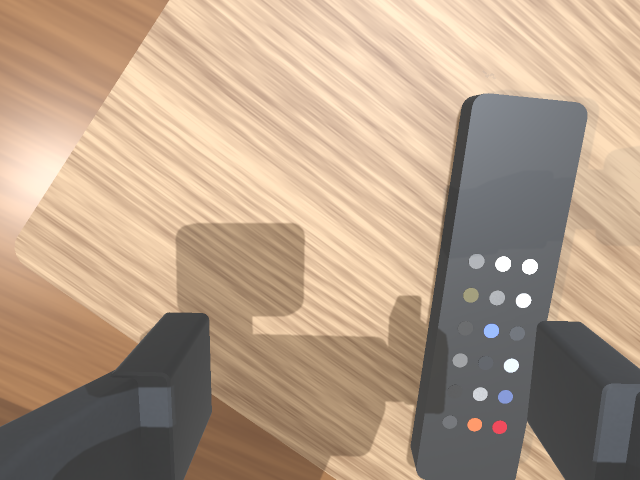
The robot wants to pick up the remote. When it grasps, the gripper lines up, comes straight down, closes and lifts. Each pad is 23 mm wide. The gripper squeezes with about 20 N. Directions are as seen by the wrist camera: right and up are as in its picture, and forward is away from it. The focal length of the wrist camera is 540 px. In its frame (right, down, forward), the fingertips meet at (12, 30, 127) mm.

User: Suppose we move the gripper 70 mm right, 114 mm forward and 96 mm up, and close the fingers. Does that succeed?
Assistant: Yes
